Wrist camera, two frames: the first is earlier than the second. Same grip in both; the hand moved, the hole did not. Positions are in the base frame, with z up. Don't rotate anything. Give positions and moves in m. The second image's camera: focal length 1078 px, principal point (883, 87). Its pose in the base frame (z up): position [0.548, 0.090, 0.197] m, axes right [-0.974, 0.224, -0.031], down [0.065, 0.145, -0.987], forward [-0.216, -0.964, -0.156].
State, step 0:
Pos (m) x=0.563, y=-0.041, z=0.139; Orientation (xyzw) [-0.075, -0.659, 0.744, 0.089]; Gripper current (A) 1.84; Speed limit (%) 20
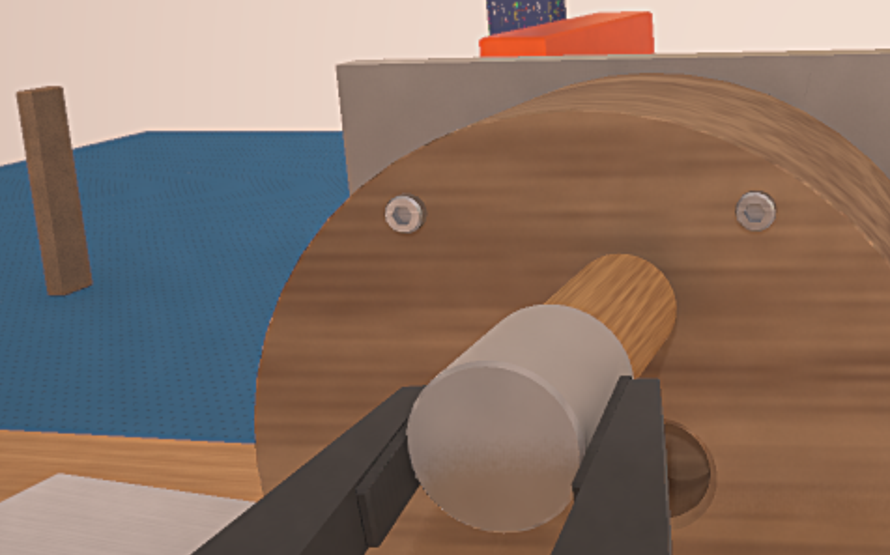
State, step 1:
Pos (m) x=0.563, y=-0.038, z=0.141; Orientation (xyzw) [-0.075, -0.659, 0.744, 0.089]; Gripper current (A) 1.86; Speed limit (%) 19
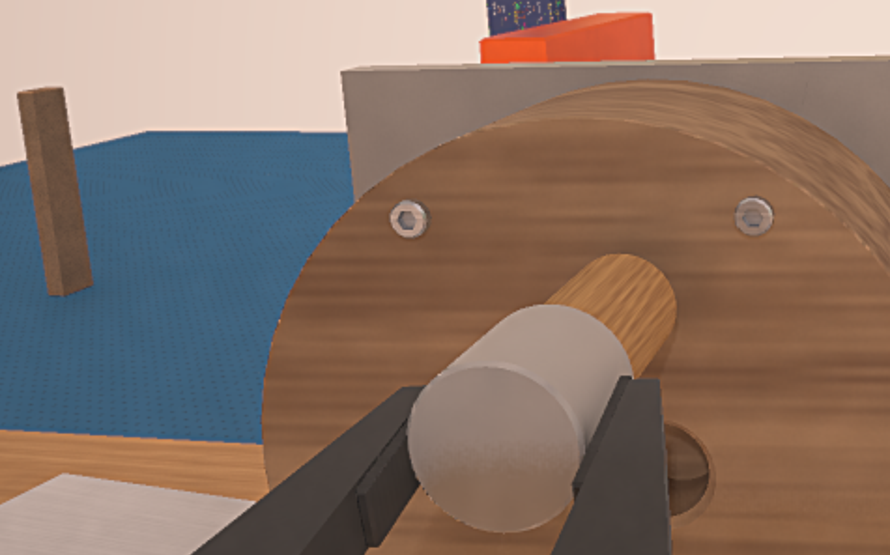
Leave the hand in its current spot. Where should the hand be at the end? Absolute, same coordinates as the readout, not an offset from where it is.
x=0.563, y=-0.038, z=0.141
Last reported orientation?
[-0.075, -0.659, 0.744, 0.089]
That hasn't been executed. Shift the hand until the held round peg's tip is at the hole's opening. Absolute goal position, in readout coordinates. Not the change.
x=0.560, y=-0.046, z=0.110
